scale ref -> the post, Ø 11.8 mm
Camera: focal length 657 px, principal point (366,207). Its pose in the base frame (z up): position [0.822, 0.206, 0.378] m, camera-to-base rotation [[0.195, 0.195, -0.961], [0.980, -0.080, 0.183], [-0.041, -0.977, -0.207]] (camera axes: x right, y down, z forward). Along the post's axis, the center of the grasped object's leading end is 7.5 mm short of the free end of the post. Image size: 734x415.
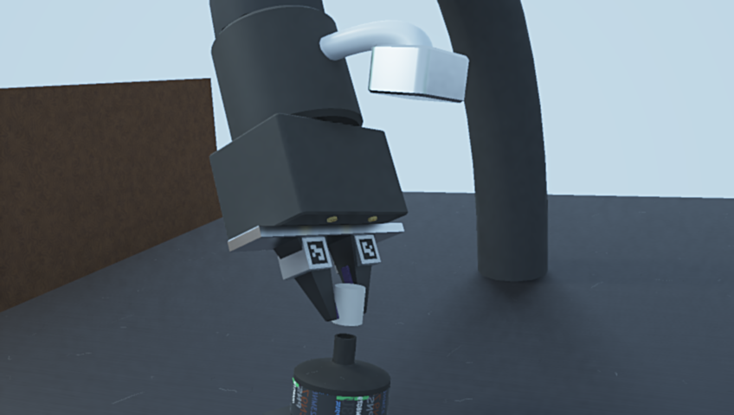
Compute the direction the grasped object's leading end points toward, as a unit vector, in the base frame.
[0.11, -0.16, -0.98]

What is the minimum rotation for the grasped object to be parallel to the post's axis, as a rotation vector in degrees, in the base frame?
[0, 0, 0]

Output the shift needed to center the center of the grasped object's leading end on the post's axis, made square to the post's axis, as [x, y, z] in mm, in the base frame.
[0.0, 0.1, 0.0]

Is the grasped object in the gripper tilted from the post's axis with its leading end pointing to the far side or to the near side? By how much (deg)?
0°

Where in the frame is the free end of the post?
(345,336)

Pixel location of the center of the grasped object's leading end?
(346,322)

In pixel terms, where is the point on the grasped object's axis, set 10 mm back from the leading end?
(348,303)

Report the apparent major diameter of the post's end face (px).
22

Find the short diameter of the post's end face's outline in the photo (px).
6

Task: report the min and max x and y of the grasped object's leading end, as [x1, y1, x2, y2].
[331, 318, 361, 326]

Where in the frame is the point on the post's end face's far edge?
(346,333)

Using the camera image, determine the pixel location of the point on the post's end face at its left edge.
(334,335)

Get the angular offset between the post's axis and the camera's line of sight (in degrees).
75

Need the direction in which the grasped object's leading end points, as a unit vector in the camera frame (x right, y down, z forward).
[-0.09, 0.99, 0.06]

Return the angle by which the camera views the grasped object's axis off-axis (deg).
76

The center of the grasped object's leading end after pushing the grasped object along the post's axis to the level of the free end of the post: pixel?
(345,336)

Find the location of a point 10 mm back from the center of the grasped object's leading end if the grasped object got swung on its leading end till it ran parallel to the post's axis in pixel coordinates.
(348,303)
